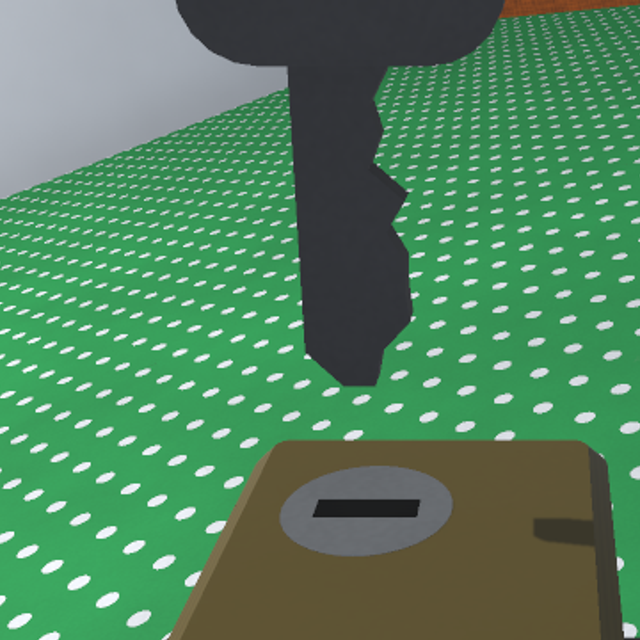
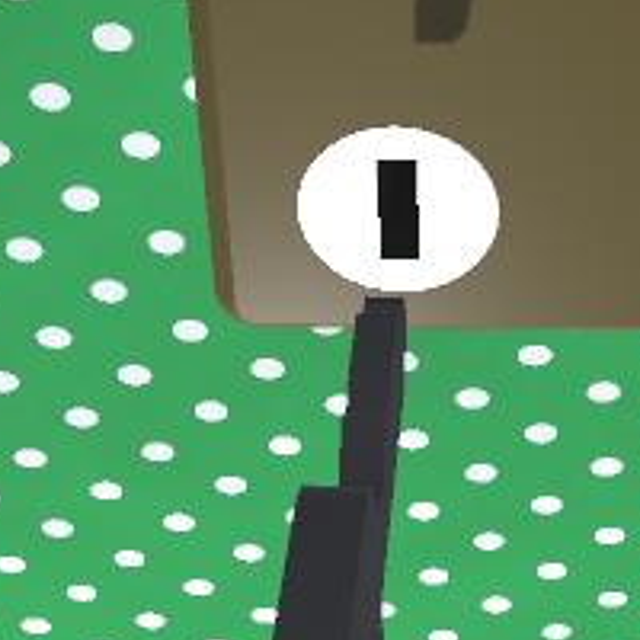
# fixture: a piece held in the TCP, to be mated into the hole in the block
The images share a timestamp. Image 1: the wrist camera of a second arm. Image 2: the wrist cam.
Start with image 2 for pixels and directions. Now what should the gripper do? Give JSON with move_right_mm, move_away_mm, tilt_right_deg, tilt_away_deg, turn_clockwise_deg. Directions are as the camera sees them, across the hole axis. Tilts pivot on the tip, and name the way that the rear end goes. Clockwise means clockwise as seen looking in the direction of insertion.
{"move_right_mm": 0.0, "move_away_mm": 0.1, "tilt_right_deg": 0, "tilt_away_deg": 0, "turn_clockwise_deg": 0}
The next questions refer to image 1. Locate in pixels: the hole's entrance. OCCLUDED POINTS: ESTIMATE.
[367, 508]
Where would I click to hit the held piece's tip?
[362, 380]
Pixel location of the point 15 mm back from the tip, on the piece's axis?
[353, 204]
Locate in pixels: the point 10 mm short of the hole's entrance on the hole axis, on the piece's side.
[361, 400]
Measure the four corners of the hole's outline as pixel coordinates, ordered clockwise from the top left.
[318, 499], [420, 499], [417, 517], [312, 517]
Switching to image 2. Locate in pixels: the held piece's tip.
[386, 312]
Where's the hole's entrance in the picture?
[398, 210]
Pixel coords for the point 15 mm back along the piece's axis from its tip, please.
[366, 466]
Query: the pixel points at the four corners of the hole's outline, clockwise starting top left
[375, 159], [416, 160], [420, 259], [380, 259]
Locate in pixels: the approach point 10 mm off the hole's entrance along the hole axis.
[388, 296]
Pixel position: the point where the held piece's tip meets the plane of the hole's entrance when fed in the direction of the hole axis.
[397, 209]
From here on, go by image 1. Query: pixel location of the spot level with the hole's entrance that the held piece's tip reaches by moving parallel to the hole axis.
[368, 508]
